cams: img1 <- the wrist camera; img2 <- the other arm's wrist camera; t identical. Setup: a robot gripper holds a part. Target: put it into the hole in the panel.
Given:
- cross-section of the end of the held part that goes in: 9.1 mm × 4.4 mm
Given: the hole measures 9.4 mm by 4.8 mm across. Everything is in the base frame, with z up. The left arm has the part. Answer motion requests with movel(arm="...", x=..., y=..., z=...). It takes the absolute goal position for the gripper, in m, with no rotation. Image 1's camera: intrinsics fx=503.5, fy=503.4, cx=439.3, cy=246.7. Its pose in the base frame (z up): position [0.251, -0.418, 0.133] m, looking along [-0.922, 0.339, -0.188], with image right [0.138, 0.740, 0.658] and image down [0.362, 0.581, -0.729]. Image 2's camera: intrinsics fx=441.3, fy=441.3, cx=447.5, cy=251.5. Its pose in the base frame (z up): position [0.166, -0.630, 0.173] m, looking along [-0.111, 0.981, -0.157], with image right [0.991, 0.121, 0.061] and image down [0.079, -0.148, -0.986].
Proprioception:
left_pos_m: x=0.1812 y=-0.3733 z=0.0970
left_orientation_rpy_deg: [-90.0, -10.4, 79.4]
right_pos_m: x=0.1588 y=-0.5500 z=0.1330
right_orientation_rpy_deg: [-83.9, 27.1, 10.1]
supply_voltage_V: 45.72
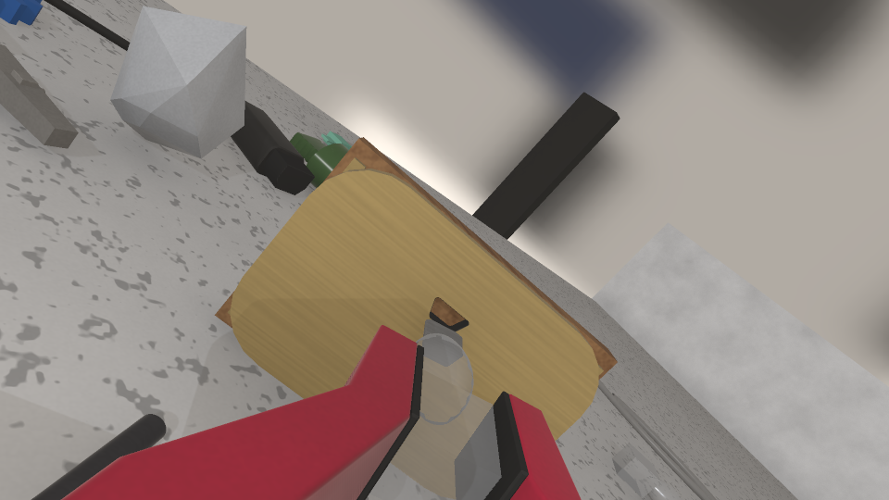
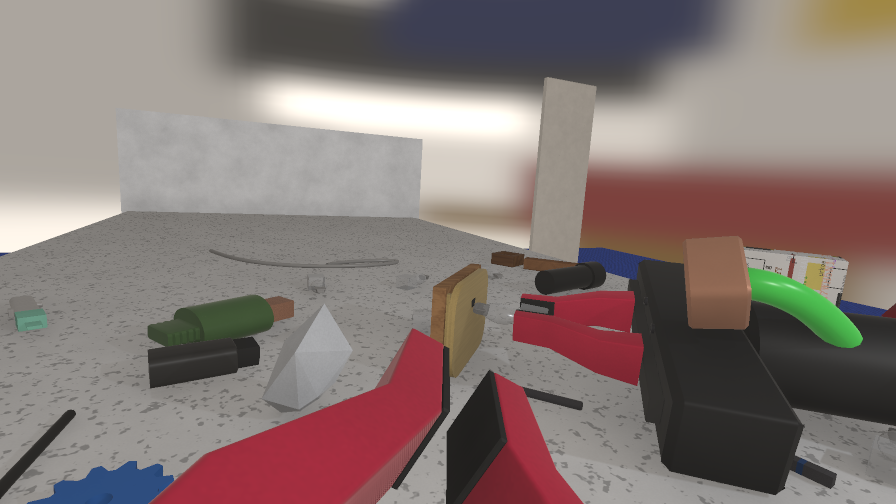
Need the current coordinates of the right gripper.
x=0.1588 y=-0.5500 z=0.1330
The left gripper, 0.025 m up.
movel(arm="left", x=0.1812, y=-0.3733, z=0.1220)
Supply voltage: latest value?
45.72 V
